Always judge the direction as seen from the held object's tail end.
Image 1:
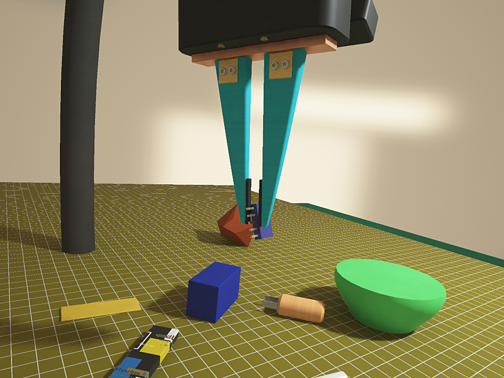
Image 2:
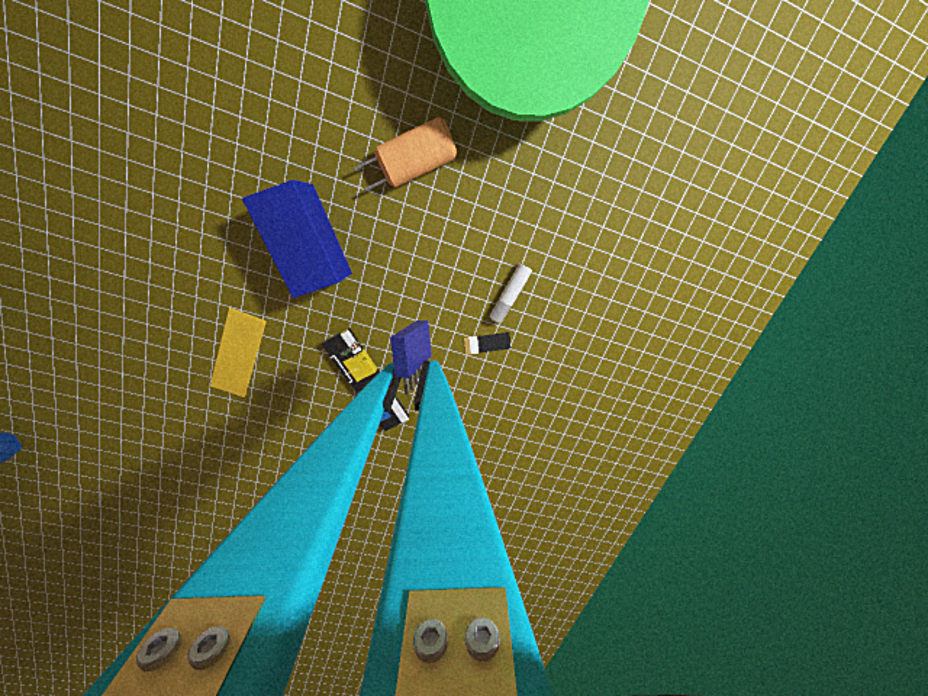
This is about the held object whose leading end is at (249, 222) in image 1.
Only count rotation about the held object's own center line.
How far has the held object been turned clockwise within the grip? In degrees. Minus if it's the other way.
15.5
